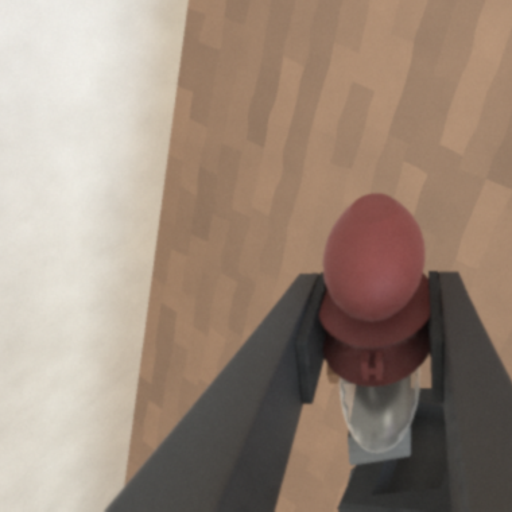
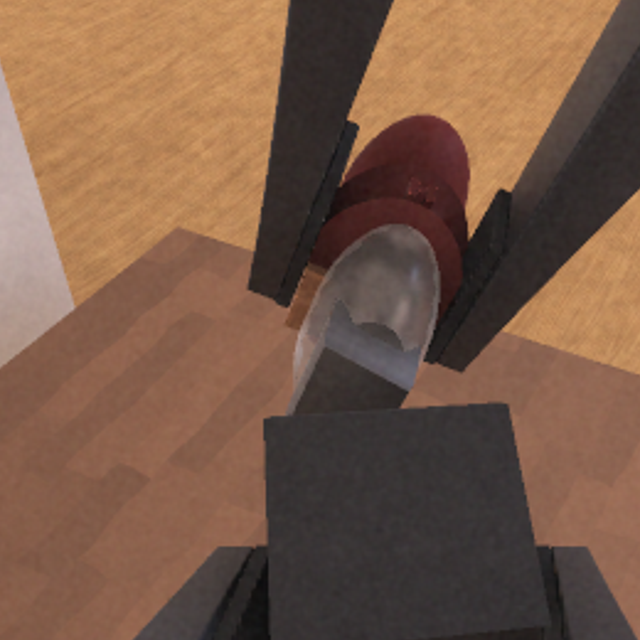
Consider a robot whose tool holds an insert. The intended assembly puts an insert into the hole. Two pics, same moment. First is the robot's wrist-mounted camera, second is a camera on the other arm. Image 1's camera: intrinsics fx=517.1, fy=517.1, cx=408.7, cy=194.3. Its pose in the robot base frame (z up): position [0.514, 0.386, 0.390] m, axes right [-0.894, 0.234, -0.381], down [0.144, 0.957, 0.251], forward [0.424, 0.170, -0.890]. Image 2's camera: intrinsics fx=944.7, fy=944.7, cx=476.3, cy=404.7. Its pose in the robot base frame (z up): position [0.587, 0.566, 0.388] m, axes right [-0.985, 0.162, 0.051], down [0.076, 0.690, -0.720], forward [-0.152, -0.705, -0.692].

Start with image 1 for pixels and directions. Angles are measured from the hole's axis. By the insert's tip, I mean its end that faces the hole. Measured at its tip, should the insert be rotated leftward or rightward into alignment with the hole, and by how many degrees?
Rightward, 17°
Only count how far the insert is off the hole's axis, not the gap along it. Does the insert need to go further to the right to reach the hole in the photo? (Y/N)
Y
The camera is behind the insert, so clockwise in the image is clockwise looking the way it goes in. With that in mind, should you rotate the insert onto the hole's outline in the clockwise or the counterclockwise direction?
Rotate it in the clockwise direction.
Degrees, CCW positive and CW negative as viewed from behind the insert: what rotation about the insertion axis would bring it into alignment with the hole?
-18°
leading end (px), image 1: (383,426)
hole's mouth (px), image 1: (420,444)
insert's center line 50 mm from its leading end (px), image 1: (375,251)
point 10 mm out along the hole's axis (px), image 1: (408,417)
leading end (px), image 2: (343,414)
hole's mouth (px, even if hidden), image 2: (394,473)
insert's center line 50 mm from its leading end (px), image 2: (396,215)
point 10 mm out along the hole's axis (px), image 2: (388,416)
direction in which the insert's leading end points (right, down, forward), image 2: [-0.10, 0.73, -0.67]
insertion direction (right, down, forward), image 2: [0.15, 0.83, -0.53]
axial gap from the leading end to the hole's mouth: 9 mm
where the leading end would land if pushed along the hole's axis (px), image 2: (348,469)
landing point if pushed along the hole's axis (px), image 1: (394,451)
